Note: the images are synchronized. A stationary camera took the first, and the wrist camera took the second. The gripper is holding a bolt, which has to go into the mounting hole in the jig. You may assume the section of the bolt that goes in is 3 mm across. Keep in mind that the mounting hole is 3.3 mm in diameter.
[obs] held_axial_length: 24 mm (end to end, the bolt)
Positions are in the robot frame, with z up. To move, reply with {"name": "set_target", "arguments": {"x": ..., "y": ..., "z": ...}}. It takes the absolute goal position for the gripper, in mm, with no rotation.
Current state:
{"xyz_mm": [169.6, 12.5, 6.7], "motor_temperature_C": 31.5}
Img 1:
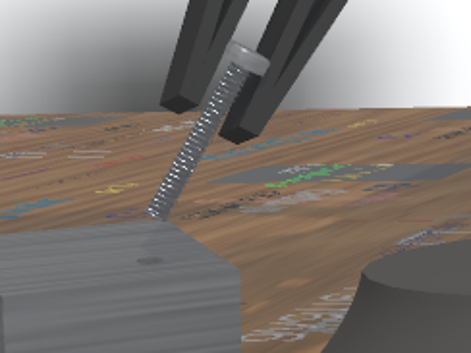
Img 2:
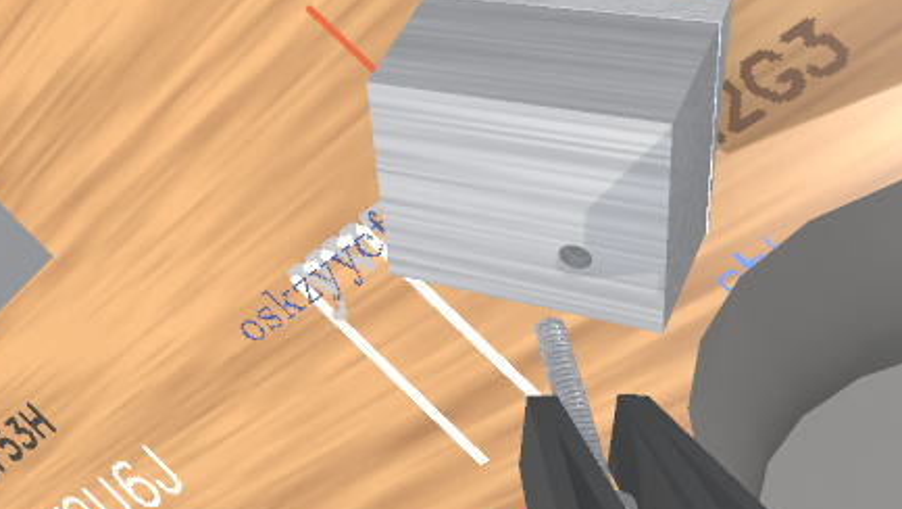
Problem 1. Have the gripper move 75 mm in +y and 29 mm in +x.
{"name": "set_target", "arguments": {"x": 198.6, "y": 87.5, "z": 6.7}}
